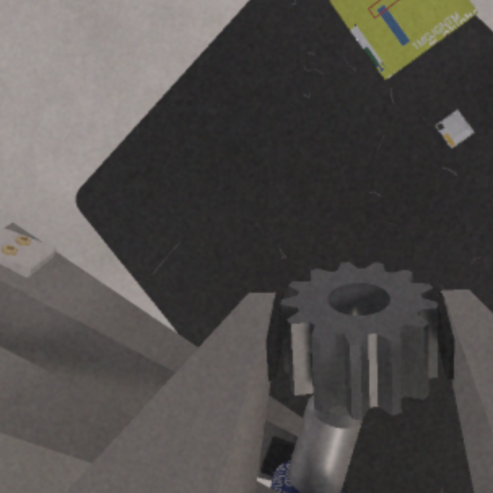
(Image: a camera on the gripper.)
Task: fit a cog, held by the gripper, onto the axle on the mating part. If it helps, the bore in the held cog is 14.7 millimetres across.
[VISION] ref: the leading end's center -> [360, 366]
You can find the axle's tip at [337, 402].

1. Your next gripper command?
Tilt the cog's tail end 16 degrees to the right and 10 degrees further from the camera, pivoting on its leading end. Move the cog 2.8 mm to the left. Then push it straight on.
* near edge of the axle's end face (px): [333, 413]
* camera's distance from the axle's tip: 17.7 cm
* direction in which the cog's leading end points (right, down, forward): [0.04, 0.97, 0.22]
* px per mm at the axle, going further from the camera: 2.2
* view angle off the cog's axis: 55 degrees
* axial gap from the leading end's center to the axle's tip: 10.7 mm
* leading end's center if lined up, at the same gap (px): [349, 362]
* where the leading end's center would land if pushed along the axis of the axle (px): [348, 406]
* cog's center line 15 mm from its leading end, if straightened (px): [377, 308]
